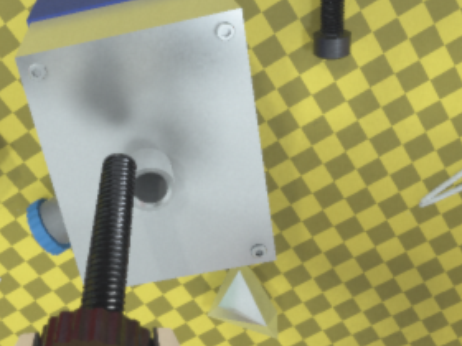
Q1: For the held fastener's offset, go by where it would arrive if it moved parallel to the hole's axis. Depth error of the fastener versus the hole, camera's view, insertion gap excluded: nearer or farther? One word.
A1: nearer

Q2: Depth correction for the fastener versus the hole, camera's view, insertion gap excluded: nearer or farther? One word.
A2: farther

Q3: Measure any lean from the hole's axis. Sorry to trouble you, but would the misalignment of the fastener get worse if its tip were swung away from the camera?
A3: No

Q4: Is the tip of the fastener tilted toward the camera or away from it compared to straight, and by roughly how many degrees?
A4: Toward the camera, 16°

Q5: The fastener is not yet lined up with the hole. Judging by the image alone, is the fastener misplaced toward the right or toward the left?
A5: Toward the left

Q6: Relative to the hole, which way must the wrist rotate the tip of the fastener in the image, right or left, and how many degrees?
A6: Left, 8 degrees
